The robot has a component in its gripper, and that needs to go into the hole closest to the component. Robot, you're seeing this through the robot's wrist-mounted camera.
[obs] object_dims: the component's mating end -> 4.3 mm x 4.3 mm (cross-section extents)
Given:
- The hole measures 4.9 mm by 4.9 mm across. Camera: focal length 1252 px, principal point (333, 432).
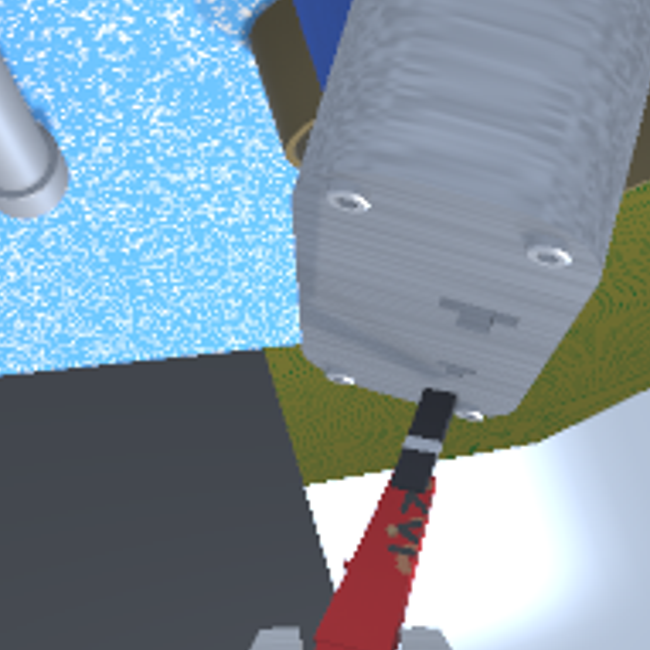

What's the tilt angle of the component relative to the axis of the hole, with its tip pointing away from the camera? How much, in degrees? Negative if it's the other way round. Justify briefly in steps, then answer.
If it were straight, the component would be seen about 76° from end-on
It's seen about 57° from end-on
Its back end leans 76 - 57 = 19° nearer to the camera, so its tip points further from the camera
So: +19

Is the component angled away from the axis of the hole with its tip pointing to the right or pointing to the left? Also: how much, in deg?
Right, 3 deg

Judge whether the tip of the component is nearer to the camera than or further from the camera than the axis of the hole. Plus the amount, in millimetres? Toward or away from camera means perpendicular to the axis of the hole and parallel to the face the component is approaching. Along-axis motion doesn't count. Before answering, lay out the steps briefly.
Tip at (442, 399), hole at (455, 370)
Gap along the axis ≈ 2.5 mm
Pushed straight in, it lands at (447, 381)
Its miss has a component of 12.5 px further from the camera
Scale that way ≈ 2.12 px/mm
Offset = 12.5 / 2.12 = 5.9 mm
So: Further, 5.9 mm
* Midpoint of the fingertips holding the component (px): (350, 644)
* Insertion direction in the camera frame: [0.28, -0.94, 0.20]
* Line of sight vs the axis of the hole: 74 deg
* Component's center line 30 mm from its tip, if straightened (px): (378, 629)
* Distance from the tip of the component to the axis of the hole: 5.9 mm
